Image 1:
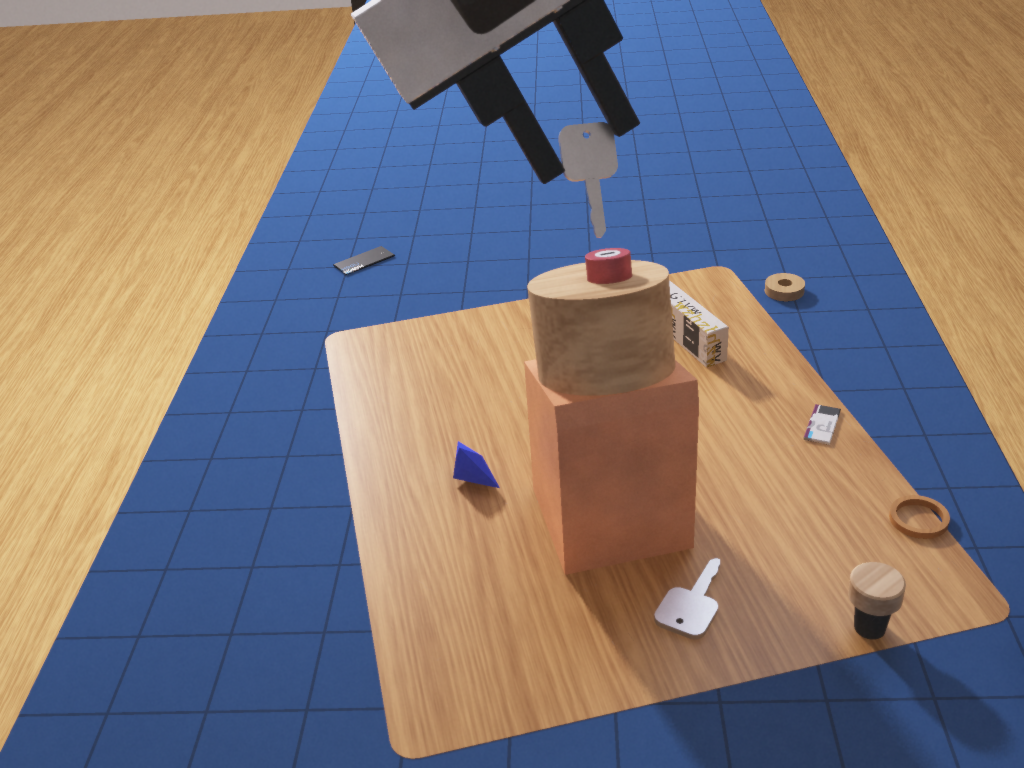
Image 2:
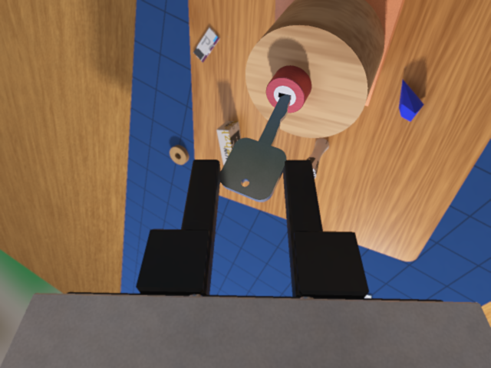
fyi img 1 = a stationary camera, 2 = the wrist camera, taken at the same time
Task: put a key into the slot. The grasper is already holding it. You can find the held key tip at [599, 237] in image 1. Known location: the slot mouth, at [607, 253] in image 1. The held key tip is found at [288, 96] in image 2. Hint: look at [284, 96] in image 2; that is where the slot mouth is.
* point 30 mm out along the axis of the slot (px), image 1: [602, 195]
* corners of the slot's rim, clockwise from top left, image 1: [599, 254], [613, 251], [615, 253], [601, 255]
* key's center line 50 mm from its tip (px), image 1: [586, 139]
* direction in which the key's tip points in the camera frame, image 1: [0.13, 0.99, -0.02]
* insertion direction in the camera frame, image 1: [0.12, 0.93, 0.34]
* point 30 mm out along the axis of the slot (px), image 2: [264, 129]
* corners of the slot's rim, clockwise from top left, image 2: [278, 92], [291, 95], [290, 100], [278, 97]
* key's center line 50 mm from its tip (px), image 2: [247, 180]
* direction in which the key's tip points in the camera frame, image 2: [0.43, -0.88, 0.22]
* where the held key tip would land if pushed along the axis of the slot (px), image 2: [295, 84]
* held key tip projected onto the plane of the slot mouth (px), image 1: [601, 259]
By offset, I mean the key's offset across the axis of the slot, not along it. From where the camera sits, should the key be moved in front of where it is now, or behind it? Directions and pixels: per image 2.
behind
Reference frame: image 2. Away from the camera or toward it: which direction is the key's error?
Toward the camera.
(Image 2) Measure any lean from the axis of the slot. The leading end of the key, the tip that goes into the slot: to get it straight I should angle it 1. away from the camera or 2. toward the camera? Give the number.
1
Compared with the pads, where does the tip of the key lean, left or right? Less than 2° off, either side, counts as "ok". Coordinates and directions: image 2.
right
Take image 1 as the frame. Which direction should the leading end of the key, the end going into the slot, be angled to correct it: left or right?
left
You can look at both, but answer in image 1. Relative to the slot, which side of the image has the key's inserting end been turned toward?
Right
